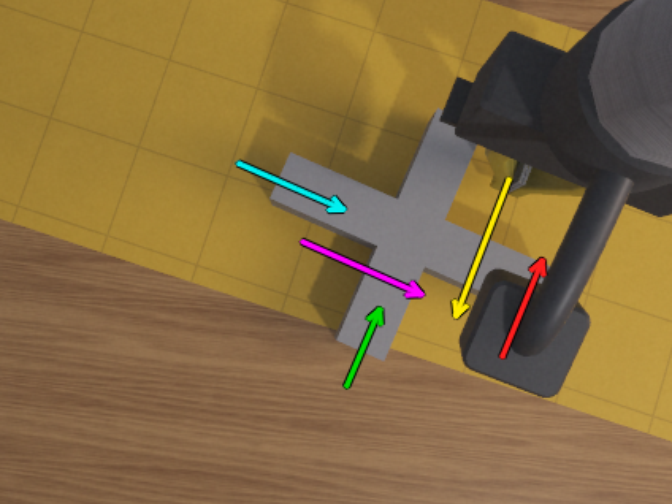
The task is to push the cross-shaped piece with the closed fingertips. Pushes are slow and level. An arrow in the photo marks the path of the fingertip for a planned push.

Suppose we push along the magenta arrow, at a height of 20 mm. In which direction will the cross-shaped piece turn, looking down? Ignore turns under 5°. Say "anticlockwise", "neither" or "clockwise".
anticlockwise

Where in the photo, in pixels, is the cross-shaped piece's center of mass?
(407, 235)

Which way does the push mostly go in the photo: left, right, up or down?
right
